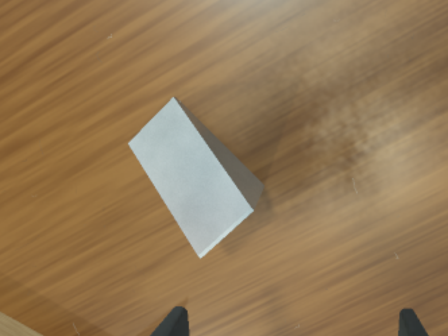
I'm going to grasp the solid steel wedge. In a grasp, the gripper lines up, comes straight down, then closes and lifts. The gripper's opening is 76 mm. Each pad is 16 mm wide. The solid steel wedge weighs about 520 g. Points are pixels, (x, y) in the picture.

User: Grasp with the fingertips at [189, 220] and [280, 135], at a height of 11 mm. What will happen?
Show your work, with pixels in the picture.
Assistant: Way in: clear.
The fingers overlap it by 27 mm from their tips.
Width at the pads: 40 mm
Once gripped, the pads press on it head-on.
Weight: about 520 g
Center of mass: [204, 183], 10 mm horizontally from the middle of where it's gripped
The pads can hold that.
Answer: It's held firmly, and lifts cleanly.
